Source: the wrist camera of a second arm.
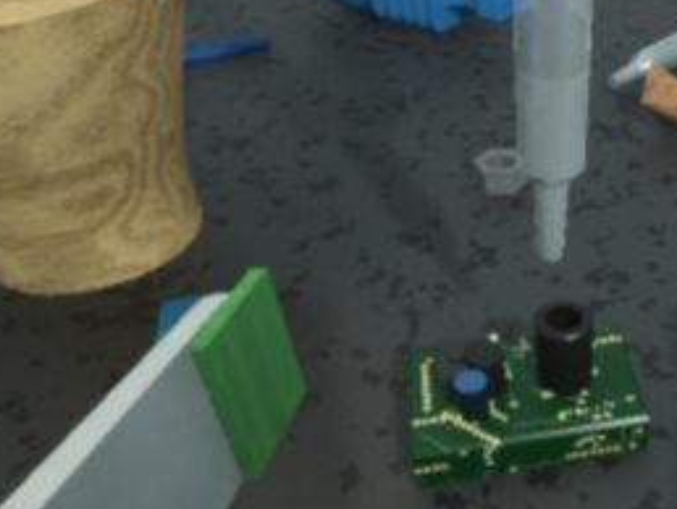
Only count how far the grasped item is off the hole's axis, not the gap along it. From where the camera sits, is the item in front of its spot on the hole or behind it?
behind
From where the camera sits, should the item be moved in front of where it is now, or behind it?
in front
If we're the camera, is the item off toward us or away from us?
away from us
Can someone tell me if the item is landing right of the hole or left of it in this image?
It's landing left of it.
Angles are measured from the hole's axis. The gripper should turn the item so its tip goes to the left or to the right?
So the tip goes to the right.
